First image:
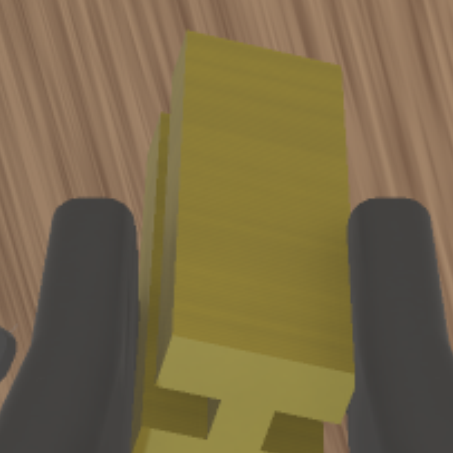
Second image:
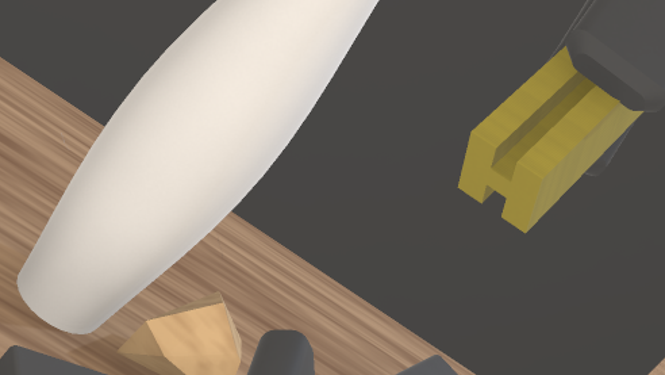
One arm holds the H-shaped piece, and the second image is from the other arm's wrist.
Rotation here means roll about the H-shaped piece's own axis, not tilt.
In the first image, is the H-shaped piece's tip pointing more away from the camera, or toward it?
away
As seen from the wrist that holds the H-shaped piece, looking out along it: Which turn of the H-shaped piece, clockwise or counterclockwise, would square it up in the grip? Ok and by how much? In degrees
counterclockwise, 16 degrees
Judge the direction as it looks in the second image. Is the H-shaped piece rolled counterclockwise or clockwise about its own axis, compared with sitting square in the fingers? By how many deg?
counterclockwise, 16 degrees
